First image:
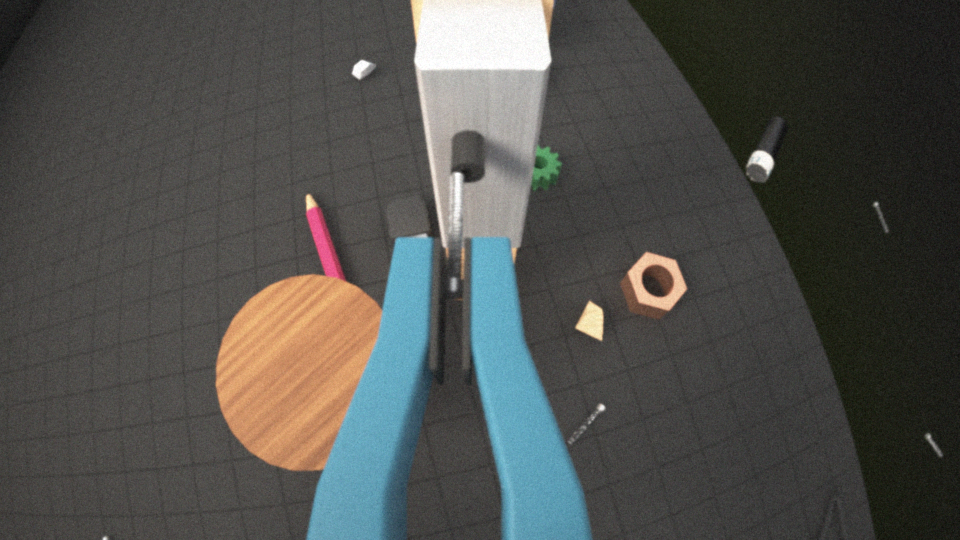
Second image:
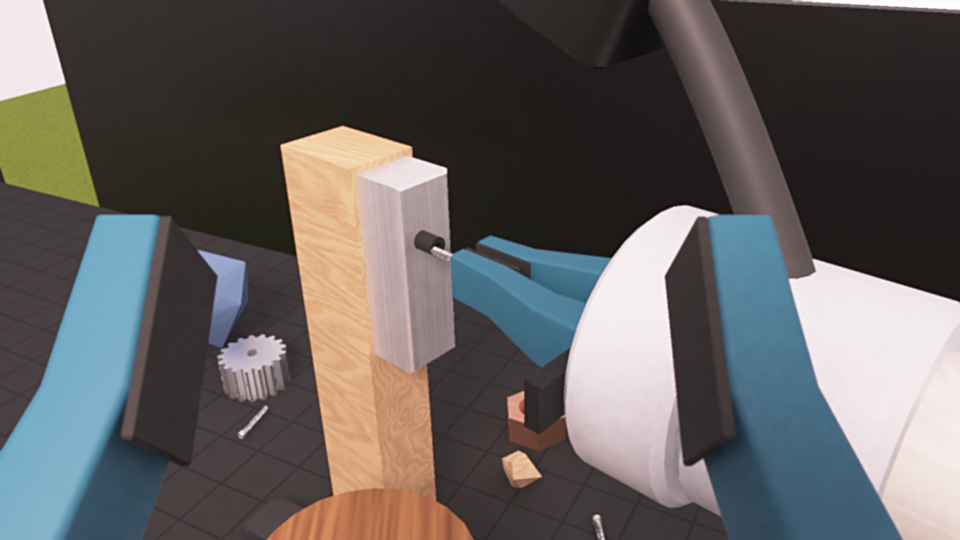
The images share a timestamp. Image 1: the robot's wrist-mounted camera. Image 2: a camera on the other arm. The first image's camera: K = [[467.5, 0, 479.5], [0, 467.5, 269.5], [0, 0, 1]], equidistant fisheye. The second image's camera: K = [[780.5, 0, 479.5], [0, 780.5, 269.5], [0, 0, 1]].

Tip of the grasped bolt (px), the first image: (457, 175)
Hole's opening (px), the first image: (467, 173)
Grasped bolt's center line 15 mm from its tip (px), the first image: (455, 237)
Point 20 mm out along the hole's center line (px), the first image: (466, 258)
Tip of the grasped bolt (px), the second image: (433, 250)
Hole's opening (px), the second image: (438, 246)
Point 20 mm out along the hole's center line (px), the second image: (478, 262)
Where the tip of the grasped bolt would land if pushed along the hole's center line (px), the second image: (433, 250)
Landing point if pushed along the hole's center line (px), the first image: (457, 175)
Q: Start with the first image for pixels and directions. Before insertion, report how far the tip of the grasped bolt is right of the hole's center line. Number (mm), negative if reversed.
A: -2.3
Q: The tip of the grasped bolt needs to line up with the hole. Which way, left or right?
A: Right
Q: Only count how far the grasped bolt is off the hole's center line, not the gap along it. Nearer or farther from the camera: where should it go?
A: nearer
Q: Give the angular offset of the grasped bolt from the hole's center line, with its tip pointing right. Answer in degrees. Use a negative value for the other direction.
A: 0.0
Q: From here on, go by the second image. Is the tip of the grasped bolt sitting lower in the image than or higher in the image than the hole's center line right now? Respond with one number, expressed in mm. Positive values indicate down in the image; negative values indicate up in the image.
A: 1.9
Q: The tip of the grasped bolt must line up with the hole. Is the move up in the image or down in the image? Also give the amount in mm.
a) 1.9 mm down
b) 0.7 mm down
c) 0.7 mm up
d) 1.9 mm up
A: d
